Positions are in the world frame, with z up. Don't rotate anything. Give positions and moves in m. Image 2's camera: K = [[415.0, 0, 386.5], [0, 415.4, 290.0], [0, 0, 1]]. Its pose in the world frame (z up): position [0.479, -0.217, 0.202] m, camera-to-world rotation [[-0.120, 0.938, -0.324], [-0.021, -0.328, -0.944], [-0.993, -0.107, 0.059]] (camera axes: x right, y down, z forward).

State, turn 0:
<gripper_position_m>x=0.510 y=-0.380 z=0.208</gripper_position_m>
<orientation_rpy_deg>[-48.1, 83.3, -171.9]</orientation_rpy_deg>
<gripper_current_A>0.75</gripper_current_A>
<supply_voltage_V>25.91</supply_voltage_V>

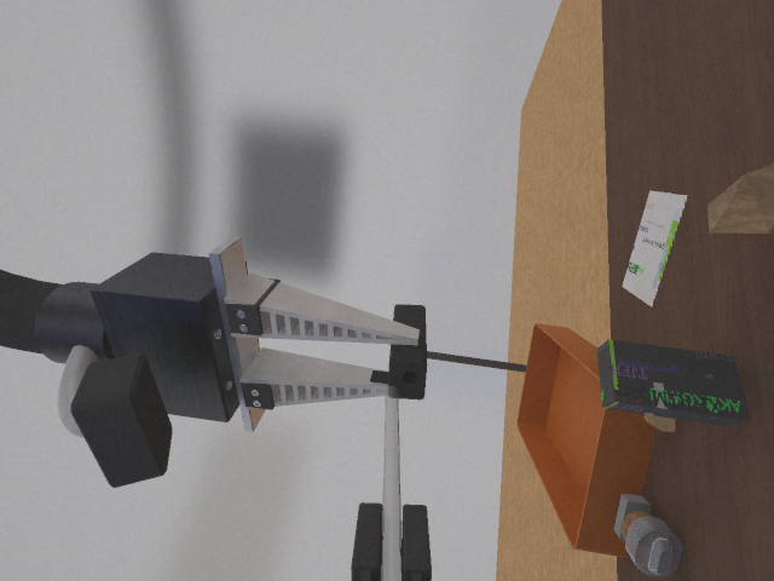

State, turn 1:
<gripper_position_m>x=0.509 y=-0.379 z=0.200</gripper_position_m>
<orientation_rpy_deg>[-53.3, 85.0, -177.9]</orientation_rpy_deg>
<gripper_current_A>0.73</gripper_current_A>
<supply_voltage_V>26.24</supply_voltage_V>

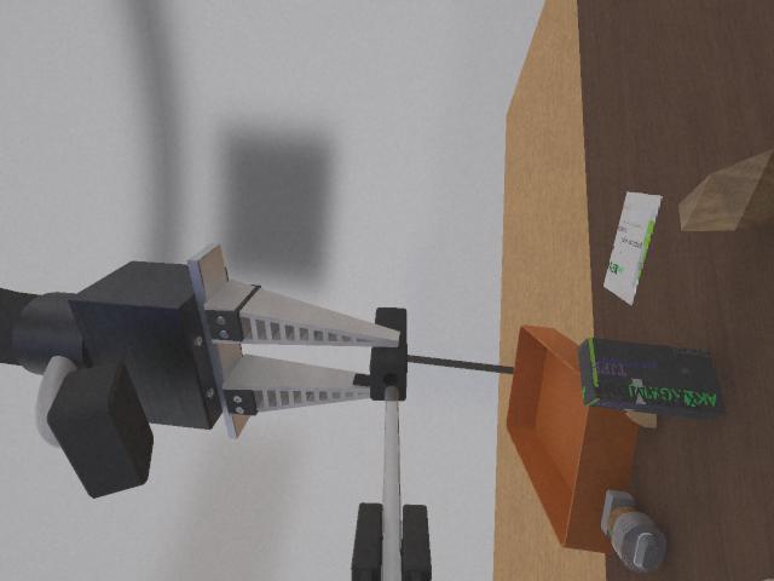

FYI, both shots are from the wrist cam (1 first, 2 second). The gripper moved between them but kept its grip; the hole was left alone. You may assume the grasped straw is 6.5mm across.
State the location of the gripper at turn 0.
x=0.510 y=-0.380 z=0.208
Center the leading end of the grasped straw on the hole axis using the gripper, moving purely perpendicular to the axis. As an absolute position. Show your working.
Now at x=0.509 y=-0.379 z=0.200
Move by x=-0.002 y=0.003 z=0.001
x: 0.509 - 0.002 = 0.507
y: -0.379 + 0.003 = -0.376
z: 0.200 + 0.001 = 0.201
Final answer: x=0.507 y=-0.376 z=0.201
